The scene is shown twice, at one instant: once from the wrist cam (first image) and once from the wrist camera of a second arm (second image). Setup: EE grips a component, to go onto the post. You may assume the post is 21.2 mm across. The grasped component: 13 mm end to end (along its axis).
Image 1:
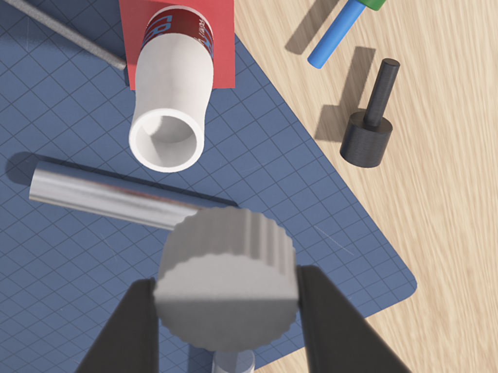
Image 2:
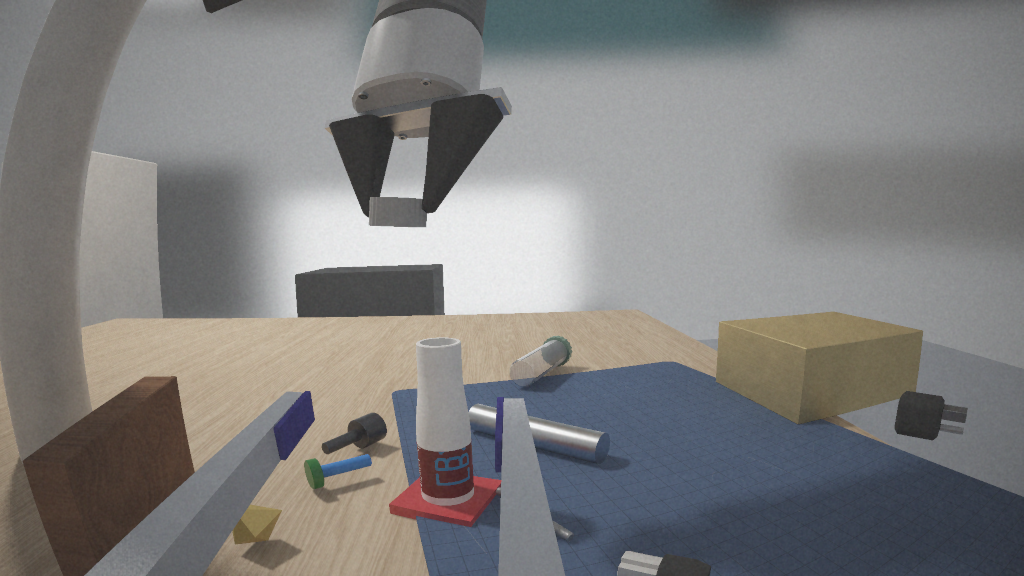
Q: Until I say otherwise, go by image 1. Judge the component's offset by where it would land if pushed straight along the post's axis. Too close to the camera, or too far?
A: Too close.

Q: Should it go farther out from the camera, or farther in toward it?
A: Farther out from the camera, 6.4 mm.

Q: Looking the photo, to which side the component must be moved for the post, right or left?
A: Left

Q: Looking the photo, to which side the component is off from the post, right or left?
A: Right

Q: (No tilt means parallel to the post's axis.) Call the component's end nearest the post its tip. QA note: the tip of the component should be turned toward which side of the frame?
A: Left

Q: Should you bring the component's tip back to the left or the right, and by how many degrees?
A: The left, 4°
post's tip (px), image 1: [166, 142]
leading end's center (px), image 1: [229, 258]
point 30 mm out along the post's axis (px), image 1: [158, 207]
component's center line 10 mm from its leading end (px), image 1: [226, 295]
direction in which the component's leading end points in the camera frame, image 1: [0.02, -0.59, 0.81]
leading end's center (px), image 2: [397, 226]
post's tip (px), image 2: [438, 341]
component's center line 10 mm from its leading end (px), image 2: [398, 204]
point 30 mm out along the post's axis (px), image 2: [435, 277]
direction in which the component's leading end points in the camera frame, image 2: [-0.05, 0.99, 0.12]
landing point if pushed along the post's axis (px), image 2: [402, 341]
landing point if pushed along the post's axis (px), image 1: [224, 126]
